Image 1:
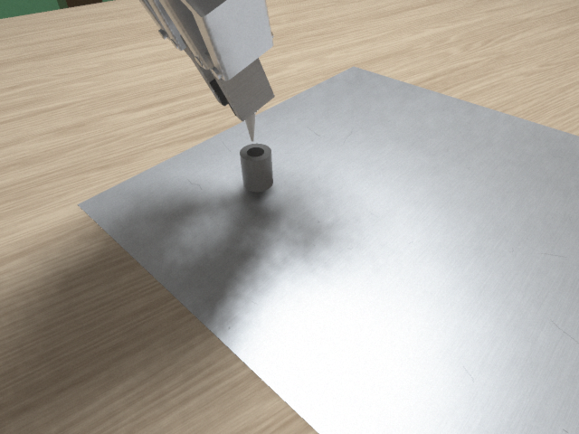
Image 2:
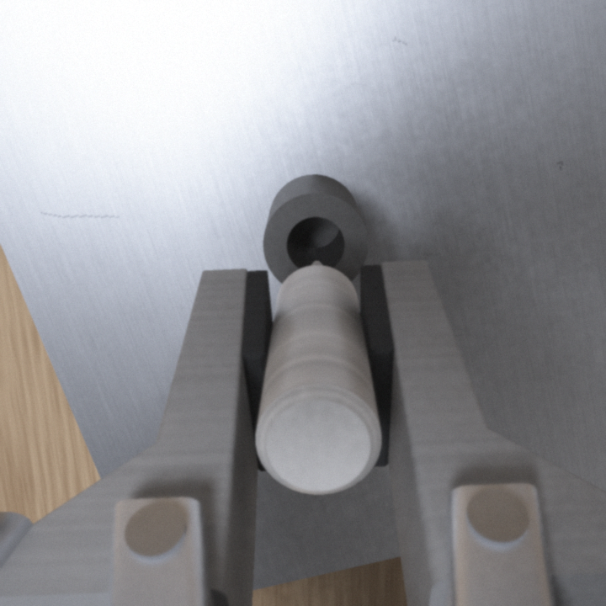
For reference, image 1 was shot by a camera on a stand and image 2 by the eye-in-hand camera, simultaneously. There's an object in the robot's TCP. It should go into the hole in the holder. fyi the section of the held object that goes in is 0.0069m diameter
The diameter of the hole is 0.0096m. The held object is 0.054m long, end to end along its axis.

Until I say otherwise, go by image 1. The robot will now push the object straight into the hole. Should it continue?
No. Move the object 1 mm right. Then slide it straight in.
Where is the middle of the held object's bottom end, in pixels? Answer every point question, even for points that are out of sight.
(252, 140)
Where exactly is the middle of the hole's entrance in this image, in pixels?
(255, 152)
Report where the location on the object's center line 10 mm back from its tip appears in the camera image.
(250, 124)
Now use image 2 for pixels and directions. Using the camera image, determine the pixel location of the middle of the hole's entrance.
(315, 245)
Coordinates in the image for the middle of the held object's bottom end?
(316, 264)
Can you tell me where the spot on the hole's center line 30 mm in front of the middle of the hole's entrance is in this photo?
(319, 303)
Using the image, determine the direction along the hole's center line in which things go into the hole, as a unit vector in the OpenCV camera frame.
[0.00, -0.32, 0.95]
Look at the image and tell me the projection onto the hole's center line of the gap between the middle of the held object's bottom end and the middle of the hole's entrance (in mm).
7 mm
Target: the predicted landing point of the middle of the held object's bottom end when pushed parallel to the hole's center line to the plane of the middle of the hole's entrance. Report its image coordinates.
(316, 253)
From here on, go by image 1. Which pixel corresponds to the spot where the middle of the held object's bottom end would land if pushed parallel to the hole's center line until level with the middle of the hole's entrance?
(253, 152)
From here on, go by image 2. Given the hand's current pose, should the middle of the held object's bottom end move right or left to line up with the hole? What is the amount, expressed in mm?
0 mm
